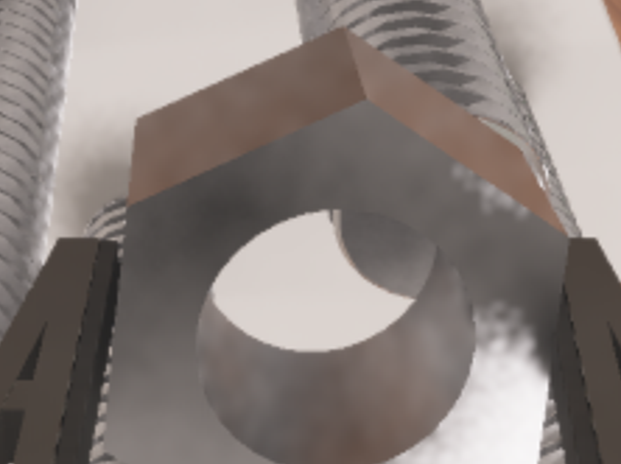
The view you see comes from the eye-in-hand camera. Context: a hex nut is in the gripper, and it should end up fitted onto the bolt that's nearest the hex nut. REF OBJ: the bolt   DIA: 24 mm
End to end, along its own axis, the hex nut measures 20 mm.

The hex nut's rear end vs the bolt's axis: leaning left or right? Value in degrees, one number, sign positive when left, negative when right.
-2
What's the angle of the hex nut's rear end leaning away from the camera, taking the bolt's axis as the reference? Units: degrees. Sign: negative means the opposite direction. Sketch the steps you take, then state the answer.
If it were straight, the hex nut would be seen about 38° from end-on
It's seen about 26° from end-on
Its rear end leans 38 - 26 = 12° towards the camera, so its leading end points away from the camera
Final answer: -12
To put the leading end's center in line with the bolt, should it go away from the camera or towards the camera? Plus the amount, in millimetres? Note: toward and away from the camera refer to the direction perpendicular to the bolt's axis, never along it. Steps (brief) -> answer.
Leading end at [317, 237], bolt at [443, 214]
Gap along the axis ≈ 4.6 mm
Pushed straight on, it lands at [313, 209]
Its miss has a component of 31.5 px towards the camera
Scale that way ≈ 8.0 px/mm
Offset = 31.5 / 8.0 = 3.9 mm
Final answer: Away, 3.9 mm
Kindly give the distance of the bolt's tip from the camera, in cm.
16.2 cm
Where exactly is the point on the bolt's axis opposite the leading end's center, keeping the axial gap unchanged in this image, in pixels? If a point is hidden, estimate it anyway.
[450, 241]
